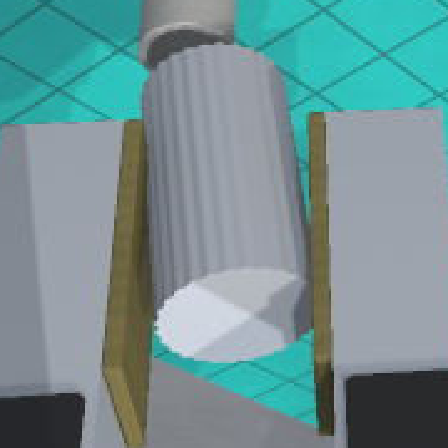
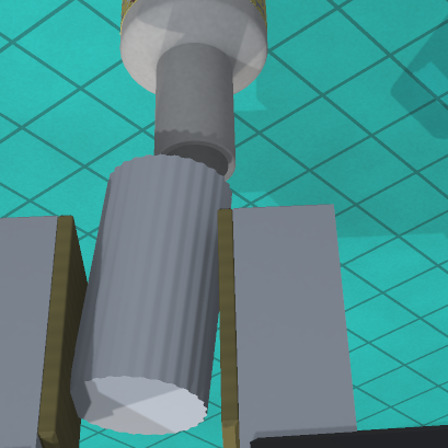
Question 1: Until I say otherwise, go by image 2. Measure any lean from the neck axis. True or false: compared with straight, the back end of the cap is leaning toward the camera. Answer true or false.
false
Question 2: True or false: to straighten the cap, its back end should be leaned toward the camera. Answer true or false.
true
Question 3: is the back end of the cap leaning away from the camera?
yes
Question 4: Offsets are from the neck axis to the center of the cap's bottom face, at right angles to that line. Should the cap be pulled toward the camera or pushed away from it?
pushed
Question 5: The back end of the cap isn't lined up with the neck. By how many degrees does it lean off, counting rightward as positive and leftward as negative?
-7°
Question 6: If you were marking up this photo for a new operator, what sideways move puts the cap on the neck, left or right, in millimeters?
Right, 3 mm
